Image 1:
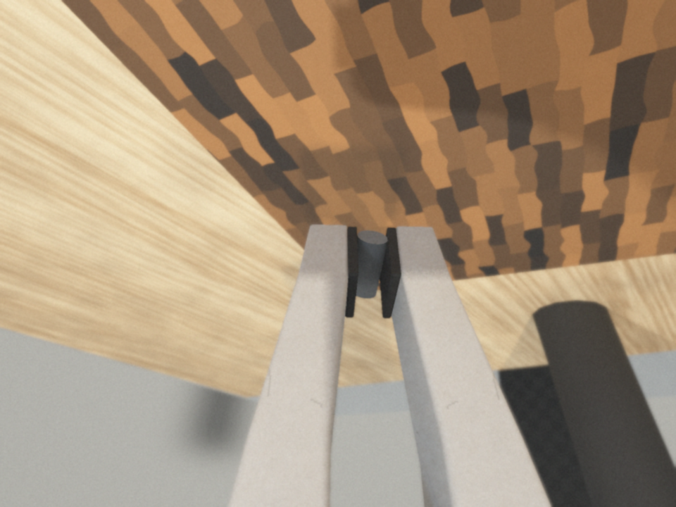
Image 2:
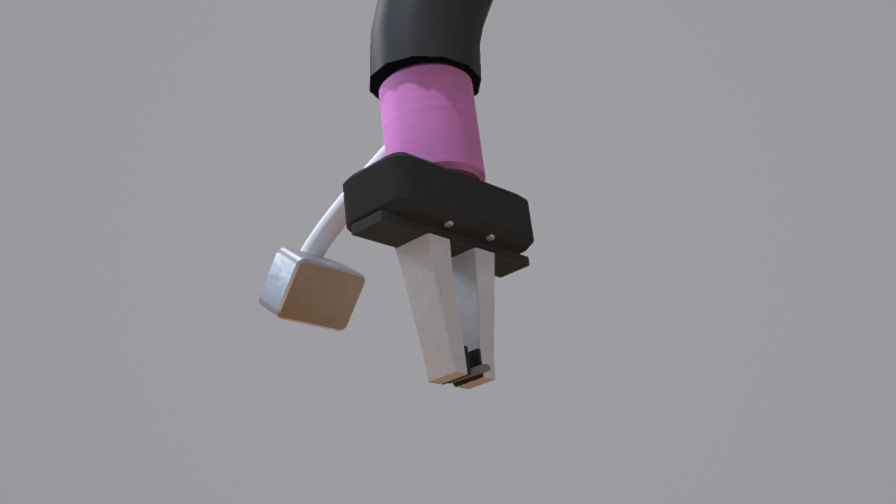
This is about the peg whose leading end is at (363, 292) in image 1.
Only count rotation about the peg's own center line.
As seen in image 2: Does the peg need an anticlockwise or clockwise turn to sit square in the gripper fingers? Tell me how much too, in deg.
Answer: clockwise, 12°
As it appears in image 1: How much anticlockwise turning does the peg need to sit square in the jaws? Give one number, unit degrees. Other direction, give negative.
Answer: 12
